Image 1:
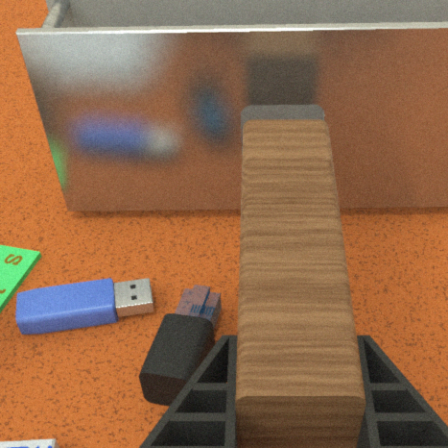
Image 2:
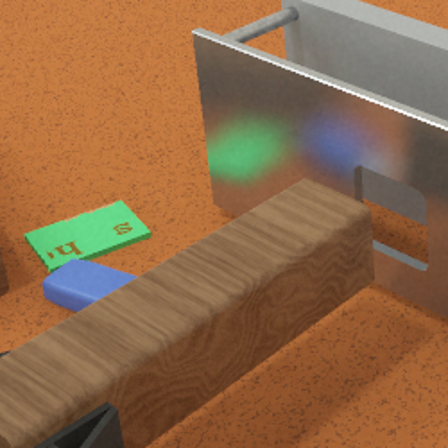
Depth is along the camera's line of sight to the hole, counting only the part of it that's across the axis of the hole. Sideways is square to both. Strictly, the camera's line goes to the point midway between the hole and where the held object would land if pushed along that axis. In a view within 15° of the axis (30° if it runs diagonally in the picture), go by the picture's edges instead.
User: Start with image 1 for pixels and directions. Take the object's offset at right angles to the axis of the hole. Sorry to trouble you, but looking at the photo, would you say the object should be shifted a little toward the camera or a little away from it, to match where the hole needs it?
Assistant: away
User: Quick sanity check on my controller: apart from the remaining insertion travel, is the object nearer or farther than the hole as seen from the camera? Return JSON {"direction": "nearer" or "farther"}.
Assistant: {"direction": "nearer"}
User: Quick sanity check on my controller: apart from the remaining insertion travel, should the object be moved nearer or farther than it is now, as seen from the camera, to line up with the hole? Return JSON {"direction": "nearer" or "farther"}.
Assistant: {"direction": "farther"}
